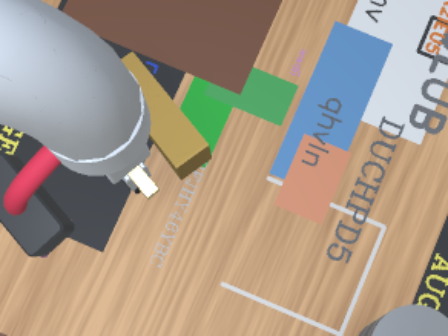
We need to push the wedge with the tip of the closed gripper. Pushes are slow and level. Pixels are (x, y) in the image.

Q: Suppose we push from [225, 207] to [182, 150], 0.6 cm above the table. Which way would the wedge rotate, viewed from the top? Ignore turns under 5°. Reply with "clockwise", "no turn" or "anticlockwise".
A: no turn
